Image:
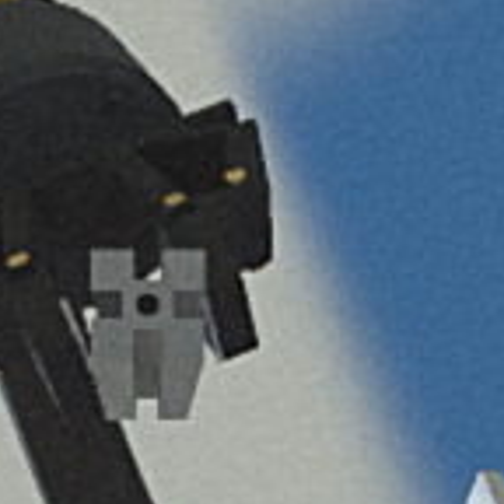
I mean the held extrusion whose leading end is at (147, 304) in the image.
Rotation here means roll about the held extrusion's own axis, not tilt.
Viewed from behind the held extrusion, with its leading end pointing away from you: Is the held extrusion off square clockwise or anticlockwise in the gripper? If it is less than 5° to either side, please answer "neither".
Anticlockwise
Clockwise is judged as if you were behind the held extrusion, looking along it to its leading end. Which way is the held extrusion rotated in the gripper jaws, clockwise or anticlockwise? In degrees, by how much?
Anticlockwise, 22°
